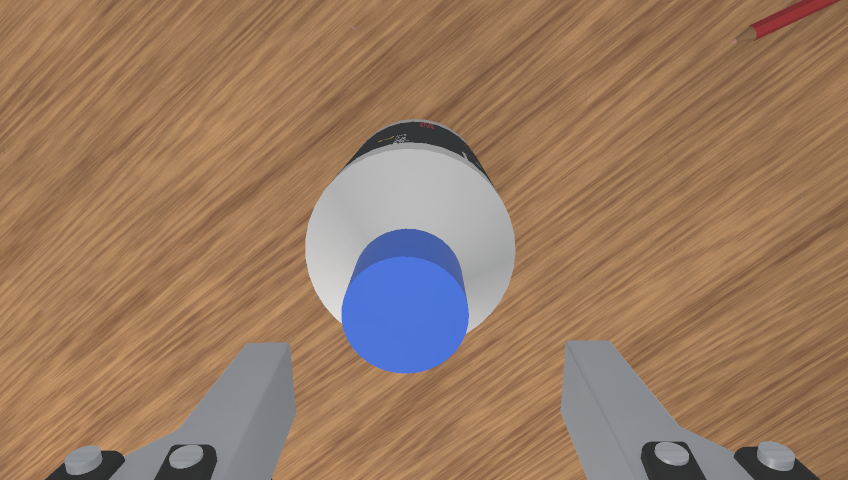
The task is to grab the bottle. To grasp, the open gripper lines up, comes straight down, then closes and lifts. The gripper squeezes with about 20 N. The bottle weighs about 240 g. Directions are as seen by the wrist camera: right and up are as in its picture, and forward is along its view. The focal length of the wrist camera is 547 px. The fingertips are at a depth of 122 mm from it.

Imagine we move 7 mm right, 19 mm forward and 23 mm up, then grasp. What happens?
It's held firmly, and lifts cleanly.

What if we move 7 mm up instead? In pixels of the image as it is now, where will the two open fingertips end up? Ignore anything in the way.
[293, 349] and [562, 347]

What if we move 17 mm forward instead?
[309, 363] and [546, 361]
